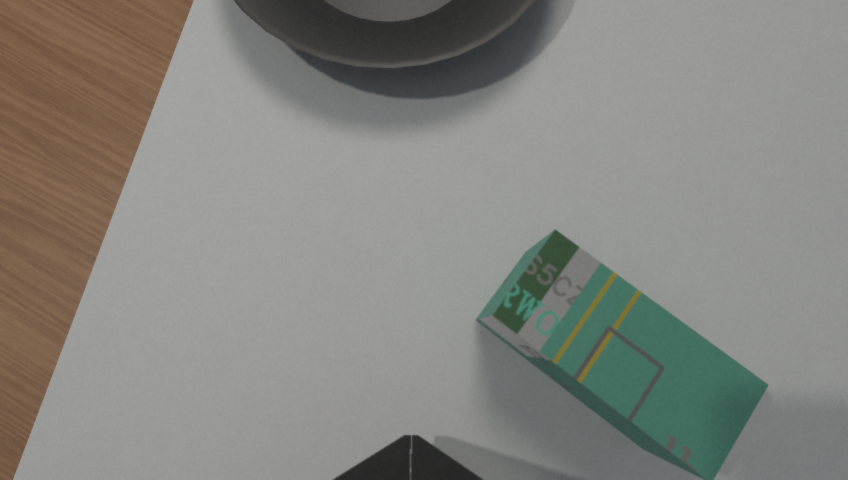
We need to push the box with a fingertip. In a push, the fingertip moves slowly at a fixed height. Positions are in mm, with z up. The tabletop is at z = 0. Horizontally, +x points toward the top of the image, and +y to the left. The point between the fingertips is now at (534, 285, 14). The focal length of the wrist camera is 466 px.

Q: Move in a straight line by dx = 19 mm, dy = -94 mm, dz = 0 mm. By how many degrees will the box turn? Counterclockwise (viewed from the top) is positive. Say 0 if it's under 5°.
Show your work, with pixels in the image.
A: The push goes from (410, 453) to (687, 393).
In the image, it goes mostly right.
The center of mass is at (602, 348). Projected to the push's height, it's at (596, 347).
The push's line passes below the center of mass.
Pushing right, below the center of mass, turns it counterclockwise.
Answer: 33
